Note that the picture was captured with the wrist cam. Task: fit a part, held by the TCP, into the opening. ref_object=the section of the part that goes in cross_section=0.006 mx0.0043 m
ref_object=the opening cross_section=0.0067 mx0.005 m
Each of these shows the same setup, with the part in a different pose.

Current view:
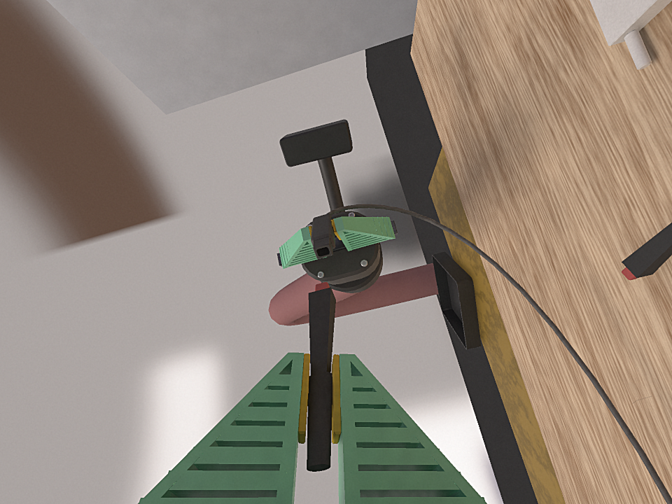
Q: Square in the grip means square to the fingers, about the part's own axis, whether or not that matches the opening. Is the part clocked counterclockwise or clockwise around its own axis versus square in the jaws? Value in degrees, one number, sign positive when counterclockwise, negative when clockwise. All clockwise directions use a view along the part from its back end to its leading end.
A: 21

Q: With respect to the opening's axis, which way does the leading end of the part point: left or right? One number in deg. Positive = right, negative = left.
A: 0

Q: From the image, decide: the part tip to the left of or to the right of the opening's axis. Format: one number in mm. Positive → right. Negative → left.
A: 0

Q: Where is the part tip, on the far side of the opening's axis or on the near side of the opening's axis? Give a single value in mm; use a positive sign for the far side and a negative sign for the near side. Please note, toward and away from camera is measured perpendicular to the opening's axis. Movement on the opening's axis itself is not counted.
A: 0

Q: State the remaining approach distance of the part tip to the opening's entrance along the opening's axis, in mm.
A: 30 mm

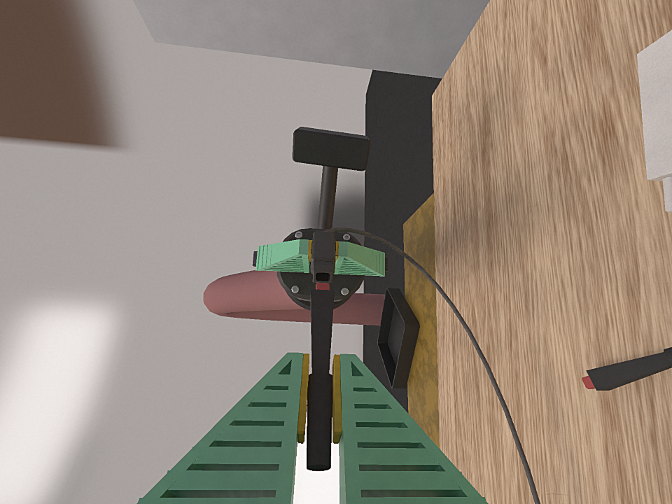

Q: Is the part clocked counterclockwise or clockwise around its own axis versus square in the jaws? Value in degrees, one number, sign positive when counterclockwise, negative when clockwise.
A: 0

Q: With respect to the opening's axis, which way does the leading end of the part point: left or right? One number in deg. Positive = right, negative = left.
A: 0

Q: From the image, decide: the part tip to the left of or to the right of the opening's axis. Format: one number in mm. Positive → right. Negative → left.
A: 0

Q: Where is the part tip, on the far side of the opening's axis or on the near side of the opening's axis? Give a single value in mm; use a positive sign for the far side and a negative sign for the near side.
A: 0

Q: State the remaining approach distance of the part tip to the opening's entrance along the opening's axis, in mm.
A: 7 mm

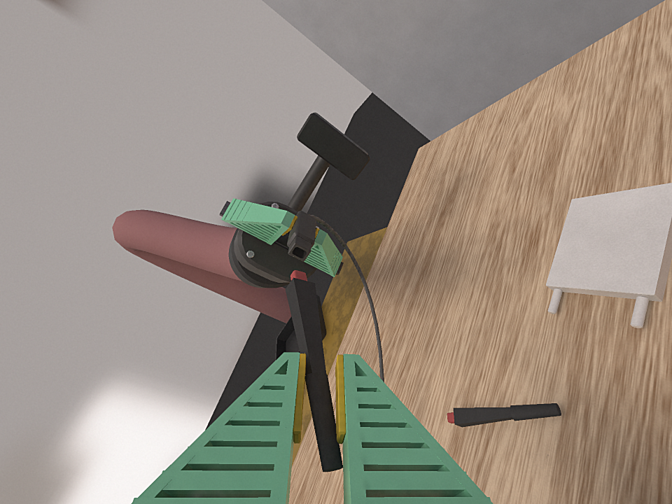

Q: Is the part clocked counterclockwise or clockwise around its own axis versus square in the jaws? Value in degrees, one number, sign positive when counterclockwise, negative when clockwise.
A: -28

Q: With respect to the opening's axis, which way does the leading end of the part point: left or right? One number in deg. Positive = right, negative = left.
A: -13

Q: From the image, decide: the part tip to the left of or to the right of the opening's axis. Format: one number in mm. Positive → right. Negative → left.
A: 1

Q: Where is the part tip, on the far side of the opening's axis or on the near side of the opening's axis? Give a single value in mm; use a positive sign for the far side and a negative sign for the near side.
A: -2

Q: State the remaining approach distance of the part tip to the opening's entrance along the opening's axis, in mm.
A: 21 mm

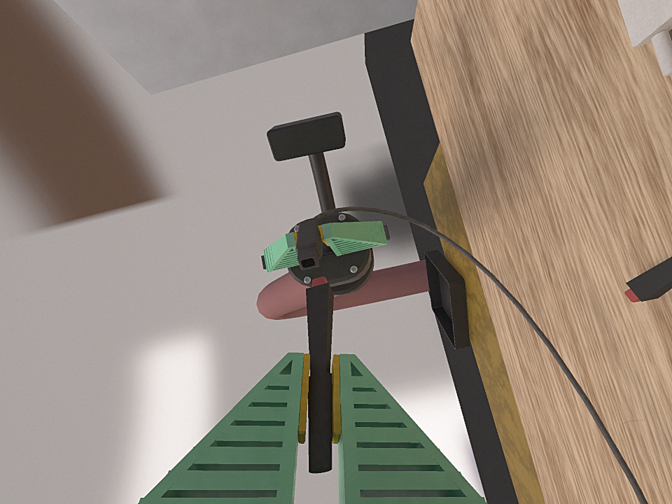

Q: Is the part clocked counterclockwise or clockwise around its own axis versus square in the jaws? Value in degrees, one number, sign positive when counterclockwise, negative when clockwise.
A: 22

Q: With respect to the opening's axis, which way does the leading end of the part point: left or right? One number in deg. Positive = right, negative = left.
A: -1

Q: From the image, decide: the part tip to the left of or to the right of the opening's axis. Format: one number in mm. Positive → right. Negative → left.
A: 6

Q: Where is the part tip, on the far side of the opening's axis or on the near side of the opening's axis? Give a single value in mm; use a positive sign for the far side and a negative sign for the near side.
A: -2

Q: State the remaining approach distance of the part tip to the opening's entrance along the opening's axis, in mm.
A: 16 mm

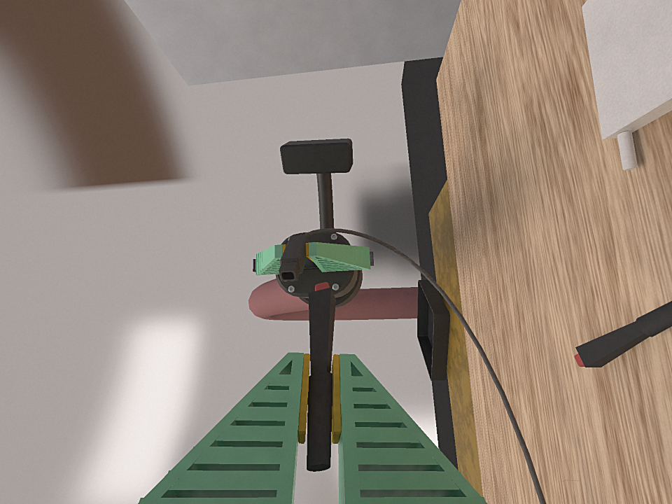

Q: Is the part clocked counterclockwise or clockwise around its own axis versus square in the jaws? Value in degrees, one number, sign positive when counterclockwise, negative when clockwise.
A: 20

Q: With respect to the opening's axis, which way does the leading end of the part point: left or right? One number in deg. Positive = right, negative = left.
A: -6

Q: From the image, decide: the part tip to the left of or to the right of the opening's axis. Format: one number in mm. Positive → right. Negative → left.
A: 18

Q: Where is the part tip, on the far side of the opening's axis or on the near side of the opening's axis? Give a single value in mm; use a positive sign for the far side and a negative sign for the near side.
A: -17

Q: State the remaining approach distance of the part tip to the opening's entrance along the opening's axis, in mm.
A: 21 mm

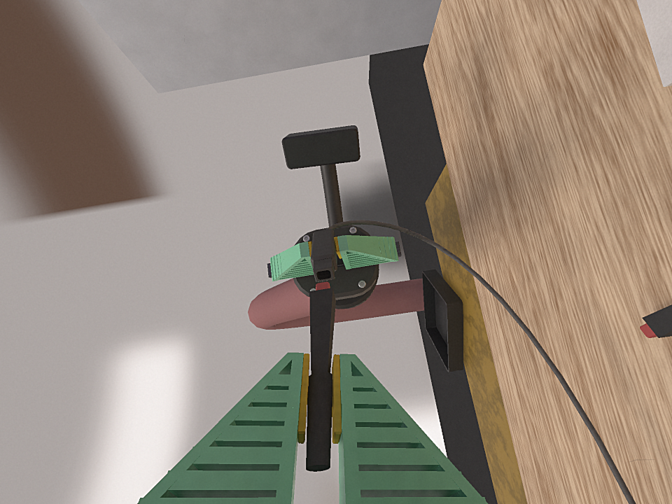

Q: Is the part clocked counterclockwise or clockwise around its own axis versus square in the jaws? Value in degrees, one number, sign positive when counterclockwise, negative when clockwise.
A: 15

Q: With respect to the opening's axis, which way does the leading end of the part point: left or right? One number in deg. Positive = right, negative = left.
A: 0

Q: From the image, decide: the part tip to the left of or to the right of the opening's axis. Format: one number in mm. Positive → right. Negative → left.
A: 0

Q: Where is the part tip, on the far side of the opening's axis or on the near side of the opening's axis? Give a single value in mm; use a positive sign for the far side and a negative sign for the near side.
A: 0

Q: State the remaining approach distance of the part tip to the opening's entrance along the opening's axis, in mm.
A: 8 mm
